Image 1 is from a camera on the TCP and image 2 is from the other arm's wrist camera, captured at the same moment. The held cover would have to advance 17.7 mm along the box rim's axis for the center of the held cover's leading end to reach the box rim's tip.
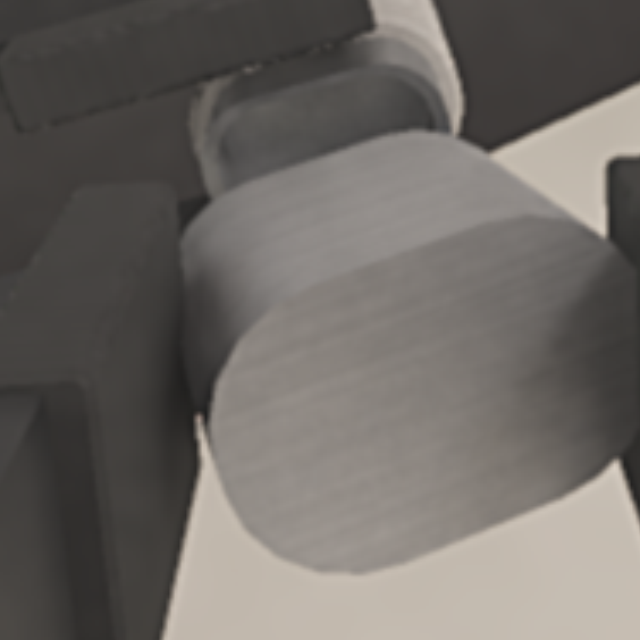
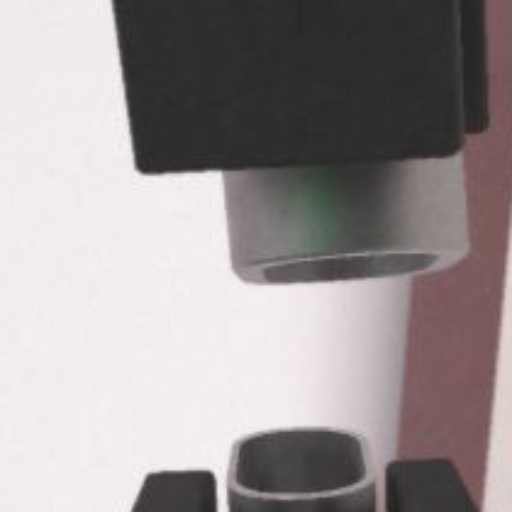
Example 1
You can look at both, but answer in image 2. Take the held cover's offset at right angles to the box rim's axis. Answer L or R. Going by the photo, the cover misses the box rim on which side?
R
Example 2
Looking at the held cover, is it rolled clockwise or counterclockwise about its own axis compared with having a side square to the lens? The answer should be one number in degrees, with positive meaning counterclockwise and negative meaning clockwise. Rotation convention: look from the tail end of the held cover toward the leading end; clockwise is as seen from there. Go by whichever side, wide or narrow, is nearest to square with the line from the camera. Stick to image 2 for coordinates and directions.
+2
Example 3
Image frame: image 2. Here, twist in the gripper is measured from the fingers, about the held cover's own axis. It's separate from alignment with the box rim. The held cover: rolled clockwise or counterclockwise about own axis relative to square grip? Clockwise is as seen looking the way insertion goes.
counterclockwise
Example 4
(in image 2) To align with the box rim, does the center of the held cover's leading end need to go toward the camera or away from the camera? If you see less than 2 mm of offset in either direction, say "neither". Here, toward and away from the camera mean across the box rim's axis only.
neither
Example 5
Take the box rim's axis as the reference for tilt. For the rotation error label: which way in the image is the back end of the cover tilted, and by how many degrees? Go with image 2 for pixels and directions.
Left, 3°
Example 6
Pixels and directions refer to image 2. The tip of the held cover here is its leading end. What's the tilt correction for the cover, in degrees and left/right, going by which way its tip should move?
3° left
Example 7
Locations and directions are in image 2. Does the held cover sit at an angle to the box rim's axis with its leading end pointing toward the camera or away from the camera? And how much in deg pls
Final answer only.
toward, 12°
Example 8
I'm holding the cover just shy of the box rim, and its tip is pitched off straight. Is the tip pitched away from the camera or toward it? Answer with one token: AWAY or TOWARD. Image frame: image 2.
TOWARD
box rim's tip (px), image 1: (328, 150)
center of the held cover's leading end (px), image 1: (351, 273)
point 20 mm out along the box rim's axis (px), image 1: (331, 227)
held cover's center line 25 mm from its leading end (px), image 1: (430, 377)
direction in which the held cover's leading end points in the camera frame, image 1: [-0.31, -0.21, 0.93]
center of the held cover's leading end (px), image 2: (348, 269)
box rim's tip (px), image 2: (300, 459)
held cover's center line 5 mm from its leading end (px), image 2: (344, 213)
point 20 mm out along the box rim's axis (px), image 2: (290, 245)
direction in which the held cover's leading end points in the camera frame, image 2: [0.08, 0.99, 0.12]
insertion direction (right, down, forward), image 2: [0.02, 0.95, 0.31]
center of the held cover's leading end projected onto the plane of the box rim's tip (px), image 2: (354, 456)
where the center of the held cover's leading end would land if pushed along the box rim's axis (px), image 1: (346, 200)
